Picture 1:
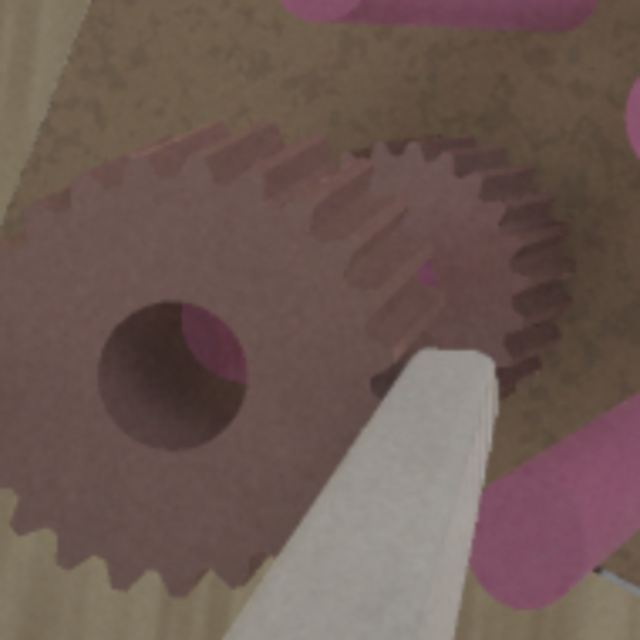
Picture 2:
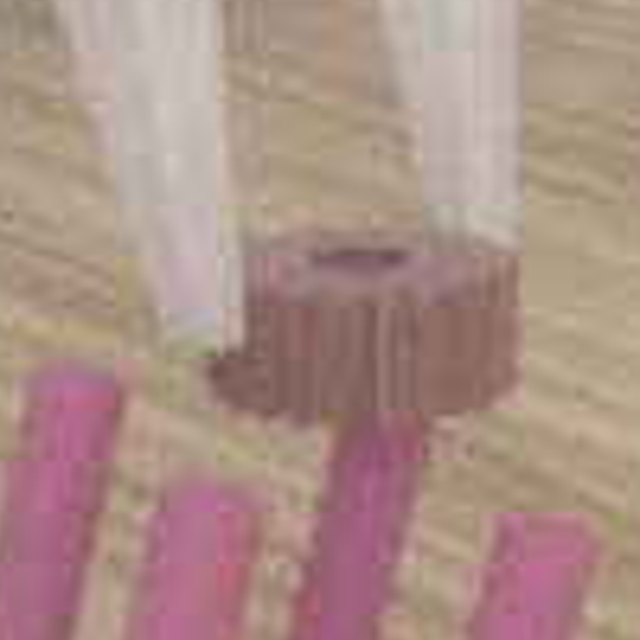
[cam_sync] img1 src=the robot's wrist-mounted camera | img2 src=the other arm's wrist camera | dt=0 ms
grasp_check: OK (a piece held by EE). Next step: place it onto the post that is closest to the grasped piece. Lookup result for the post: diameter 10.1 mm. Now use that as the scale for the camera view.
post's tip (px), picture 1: (167, 354)
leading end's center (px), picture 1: (247, 316)
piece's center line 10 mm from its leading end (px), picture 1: (191, 360)
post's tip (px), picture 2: (389, 414)
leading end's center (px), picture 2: (362, 384)
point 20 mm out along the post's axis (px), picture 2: (436, 231)
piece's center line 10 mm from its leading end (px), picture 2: (360, 288)
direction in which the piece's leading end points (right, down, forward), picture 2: [0.02, 0.96, 0.29]
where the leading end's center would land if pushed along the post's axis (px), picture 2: (351, 429)
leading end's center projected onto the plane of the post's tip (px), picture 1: (283, 306)

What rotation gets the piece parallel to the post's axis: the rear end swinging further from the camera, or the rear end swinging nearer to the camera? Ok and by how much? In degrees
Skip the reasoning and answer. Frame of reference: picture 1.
further, 10°

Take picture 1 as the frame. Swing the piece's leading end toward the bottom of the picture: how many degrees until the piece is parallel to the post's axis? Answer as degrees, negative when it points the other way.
12

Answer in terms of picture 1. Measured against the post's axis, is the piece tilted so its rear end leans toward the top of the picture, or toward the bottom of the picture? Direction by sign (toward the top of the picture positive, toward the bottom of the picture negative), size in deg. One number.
-12

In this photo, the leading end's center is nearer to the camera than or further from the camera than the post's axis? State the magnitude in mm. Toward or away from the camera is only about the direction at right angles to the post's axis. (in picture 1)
nearer, 11 mm

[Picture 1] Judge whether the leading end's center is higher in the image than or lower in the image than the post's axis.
higher

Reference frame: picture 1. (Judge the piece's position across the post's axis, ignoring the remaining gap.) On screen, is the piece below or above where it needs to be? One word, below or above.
above
